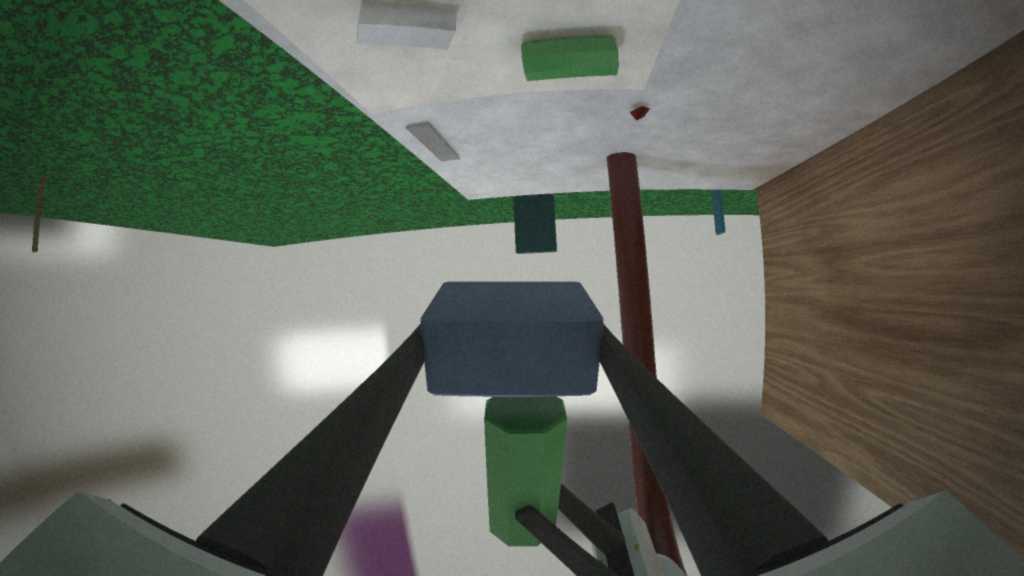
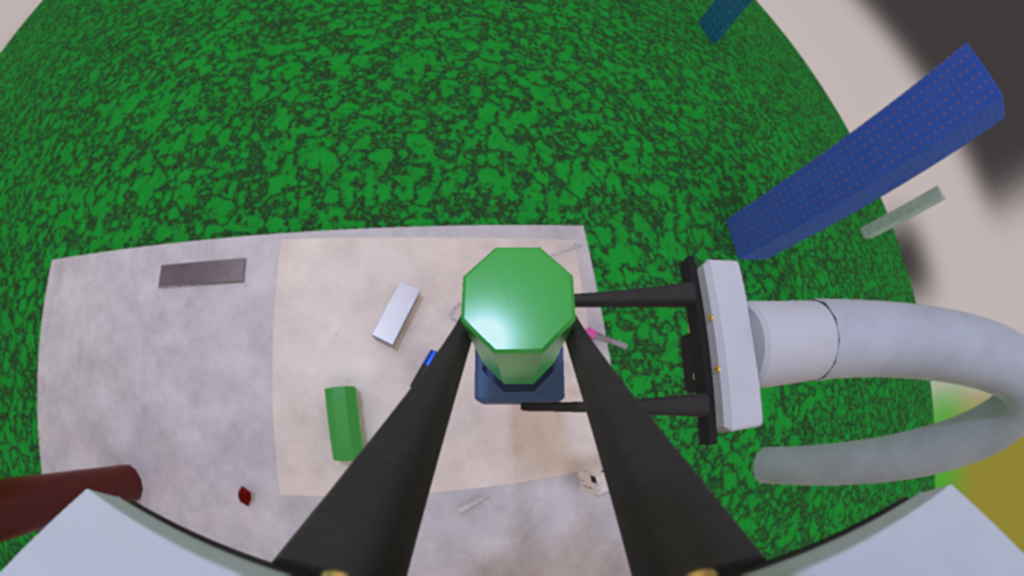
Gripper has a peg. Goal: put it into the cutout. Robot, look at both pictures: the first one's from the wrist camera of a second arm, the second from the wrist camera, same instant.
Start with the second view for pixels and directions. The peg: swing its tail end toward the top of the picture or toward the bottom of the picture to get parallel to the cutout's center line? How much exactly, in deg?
0°

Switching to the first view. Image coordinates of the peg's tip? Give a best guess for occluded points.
(525,407)

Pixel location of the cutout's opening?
(524,366)

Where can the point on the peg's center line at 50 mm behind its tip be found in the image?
(523,487)

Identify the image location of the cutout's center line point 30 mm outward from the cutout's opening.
(523,425)

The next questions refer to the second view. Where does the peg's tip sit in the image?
(518,349)

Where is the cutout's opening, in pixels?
(518,355)

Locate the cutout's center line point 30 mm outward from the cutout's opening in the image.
(518,344)

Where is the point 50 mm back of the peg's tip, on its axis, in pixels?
(518,323)

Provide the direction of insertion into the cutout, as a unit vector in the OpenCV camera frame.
[0.02, 0.36, 0.93]

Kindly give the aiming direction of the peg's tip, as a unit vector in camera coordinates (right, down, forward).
[0.02, 0.36, 0.93]

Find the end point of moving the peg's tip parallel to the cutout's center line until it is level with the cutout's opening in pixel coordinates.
(518,357)

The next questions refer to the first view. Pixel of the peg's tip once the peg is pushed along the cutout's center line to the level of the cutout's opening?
(526,366)
